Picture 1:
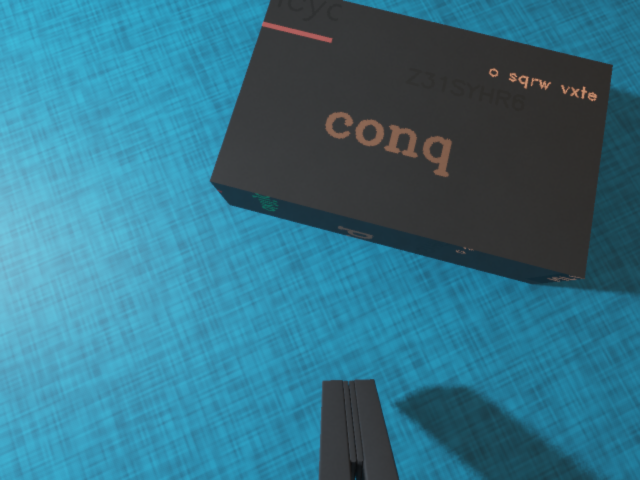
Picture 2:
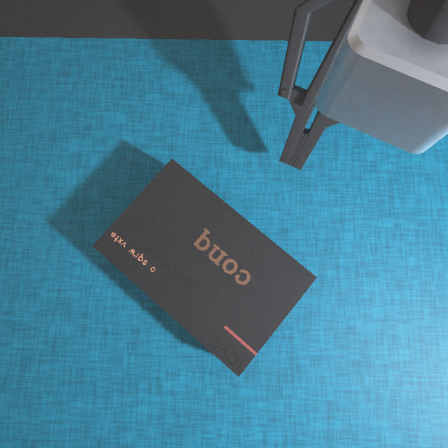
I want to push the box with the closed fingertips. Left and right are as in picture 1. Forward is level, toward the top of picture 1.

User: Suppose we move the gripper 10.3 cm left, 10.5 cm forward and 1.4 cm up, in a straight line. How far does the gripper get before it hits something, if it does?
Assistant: All the way

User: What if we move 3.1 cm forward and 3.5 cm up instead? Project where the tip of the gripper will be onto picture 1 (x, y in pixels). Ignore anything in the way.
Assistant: (358, 290)
